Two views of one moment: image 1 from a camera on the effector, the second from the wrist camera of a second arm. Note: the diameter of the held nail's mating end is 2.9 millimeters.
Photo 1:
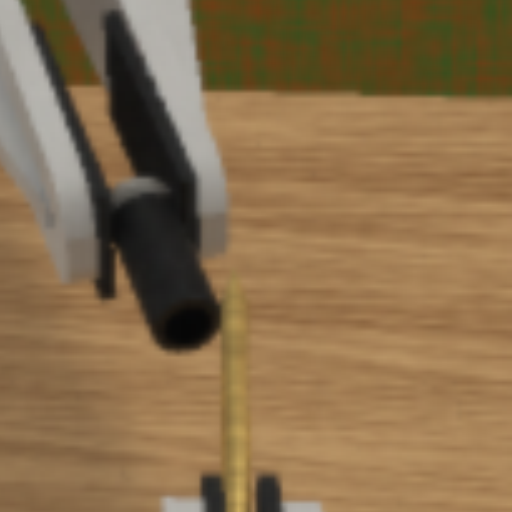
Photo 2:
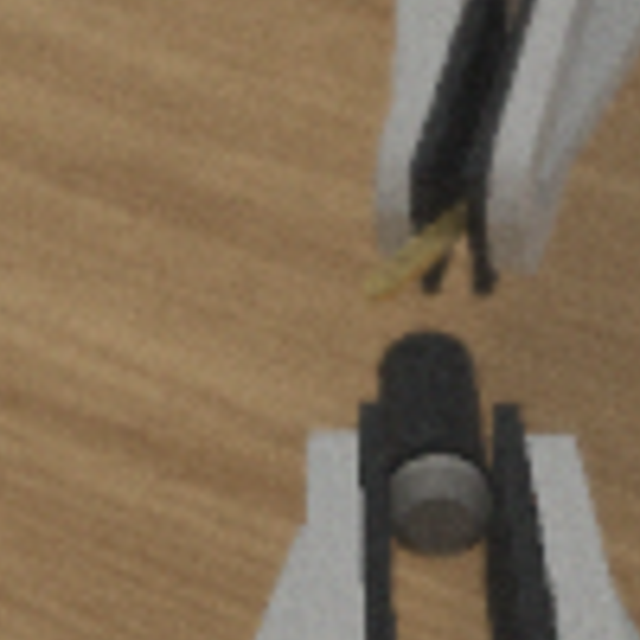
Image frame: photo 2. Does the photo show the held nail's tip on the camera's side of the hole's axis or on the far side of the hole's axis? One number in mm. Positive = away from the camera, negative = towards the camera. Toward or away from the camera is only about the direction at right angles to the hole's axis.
-6.9
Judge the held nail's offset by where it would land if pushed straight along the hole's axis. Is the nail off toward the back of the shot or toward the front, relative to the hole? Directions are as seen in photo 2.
Toward the front
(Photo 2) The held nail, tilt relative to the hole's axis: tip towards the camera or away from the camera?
Towards
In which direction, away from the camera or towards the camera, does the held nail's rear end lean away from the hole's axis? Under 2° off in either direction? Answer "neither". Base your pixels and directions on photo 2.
Away
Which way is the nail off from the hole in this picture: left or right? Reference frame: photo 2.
left
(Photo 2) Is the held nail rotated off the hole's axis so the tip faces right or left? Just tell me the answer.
Left
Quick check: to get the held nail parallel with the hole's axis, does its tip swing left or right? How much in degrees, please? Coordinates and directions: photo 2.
14.4° right
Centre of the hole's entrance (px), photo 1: x=187, y=326
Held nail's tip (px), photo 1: x=234, y=271
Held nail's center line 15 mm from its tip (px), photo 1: x=235, y=388
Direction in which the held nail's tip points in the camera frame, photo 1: [0.00, -0.88, 0.48]
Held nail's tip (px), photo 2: x=366, y=298
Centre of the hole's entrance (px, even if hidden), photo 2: x=426, y=371
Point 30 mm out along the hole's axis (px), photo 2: x=413, y=220
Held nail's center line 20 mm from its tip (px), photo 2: x=421, y=252
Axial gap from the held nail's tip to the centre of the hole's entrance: 0.2 mm
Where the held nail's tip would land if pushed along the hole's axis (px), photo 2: x=366, y=300
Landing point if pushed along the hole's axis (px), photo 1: x=233, y=269
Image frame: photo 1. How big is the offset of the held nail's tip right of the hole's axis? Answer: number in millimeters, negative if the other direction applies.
7.0
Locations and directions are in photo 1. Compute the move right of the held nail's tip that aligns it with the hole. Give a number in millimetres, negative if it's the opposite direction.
-7.0
